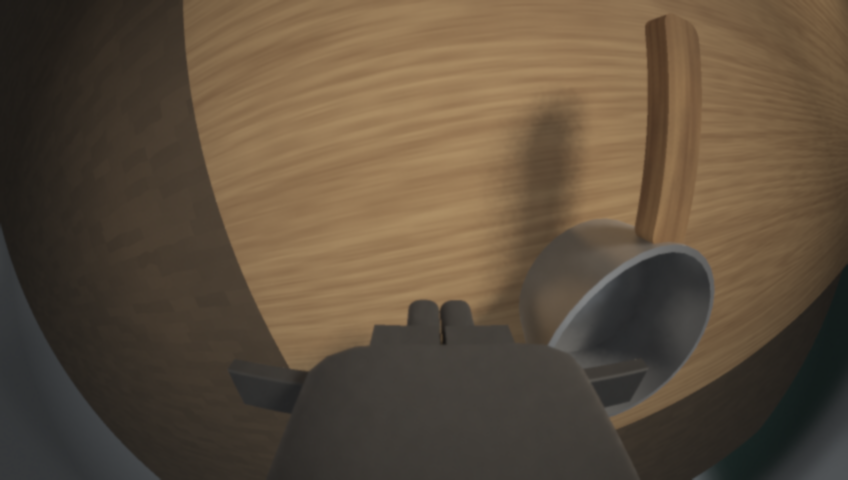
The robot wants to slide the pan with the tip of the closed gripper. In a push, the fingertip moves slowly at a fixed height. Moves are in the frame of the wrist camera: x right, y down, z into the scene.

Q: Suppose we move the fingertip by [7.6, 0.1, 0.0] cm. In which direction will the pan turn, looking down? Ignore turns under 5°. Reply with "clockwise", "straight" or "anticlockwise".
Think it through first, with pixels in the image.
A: The push goes from [439, 308] to [598, 302].
In the image, it goes mostly right.
The center of mass is at [610, 302]. Projected to the push's height, it's at [626, 319].
The push's line passes above the center of mass.
Pushing right, above the center of mass, turns it clockwise.
Answer: clockwise
